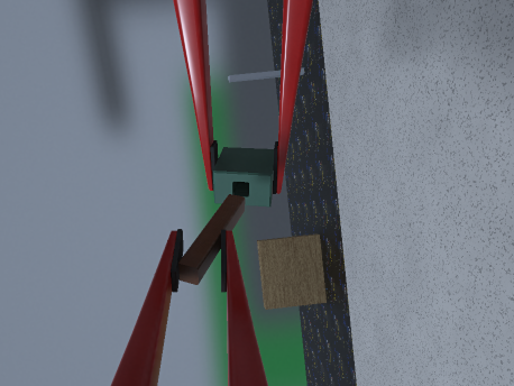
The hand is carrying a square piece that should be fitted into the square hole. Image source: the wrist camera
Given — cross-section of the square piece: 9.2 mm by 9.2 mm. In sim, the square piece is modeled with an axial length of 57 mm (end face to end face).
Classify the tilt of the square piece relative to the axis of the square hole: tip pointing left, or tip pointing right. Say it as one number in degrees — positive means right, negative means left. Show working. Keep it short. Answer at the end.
Tip at (236, 203)
50 mm back along its center line: (195, 262)
If it were straight, that would be at (218, 265)
The difference has a component of 22.8 px left
At about 2.45 px/mm, that's 22.8 / 2.45 = 9.3 mm
Its tail end leans asin(9.3 / 50) = 11° that way, so its tip points right
Answer: 11

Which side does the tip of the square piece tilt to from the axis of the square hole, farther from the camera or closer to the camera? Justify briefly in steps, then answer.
Tip at (236, 203)
50 mm back along its center line: (195, 262)
If it were straight, that would be at (218, 265)
The difference has a component of 5.7 px farther from the camera
At about 1.86 px/mm, that's 5.7 / 1.86 = 3.1 mm
Its tail end leans asin(3.1 / 50) = 4° that way, so its tip points closer to the camera
Answer: Closer

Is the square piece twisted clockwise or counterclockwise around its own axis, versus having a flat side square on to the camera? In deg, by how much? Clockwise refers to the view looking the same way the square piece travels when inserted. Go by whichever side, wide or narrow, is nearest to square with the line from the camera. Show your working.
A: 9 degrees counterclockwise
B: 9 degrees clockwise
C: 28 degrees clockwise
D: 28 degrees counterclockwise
Across its tip, its midline runs from (228, 201) to (244, 204)
Square to the camera, that would run from (228, 198) to (243, 208)
So it's rolled about 28° counterclockwise
Answer: D

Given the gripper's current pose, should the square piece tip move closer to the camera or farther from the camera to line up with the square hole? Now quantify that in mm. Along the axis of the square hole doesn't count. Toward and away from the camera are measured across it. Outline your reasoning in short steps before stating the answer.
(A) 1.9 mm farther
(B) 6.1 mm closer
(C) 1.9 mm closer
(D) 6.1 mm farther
Tip at (236, 203), square hole at (240, 189)
Gap along the axis ≈ 26.0 mm
Pushed straight in, it lands at (243, 180)
Its miss has a component of 9.5 px closer to the camera
Scale that way ≈ 1.55 px/mm
Offset = 9.5 / 1.55 = 6.1 mm
Answer: D

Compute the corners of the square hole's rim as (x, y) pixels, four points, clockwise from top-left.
(232, 181), (249, 182), (249, 197), (232, 196)

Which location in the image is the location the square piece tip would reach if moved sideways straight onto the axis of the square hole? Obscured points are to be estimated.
(234, 213)
